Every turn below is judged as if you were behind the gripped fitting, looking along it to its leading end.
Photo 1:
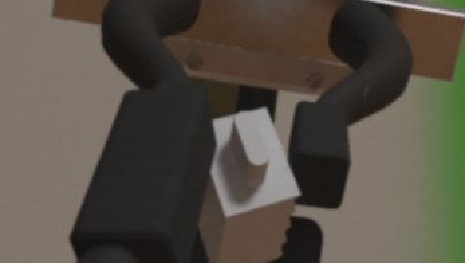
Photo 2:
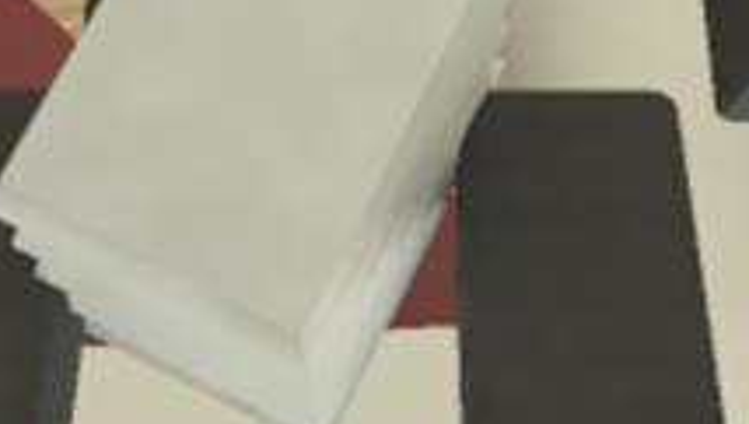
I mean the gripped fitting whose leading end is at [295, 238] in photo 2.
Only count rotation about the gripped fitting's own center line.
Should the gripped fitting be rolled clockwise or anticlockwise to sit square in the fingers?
anticlockwise

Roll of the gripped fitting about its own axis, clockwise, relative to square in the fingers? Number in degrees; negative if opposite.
26

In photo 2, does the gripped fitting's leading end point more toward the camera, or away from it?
away
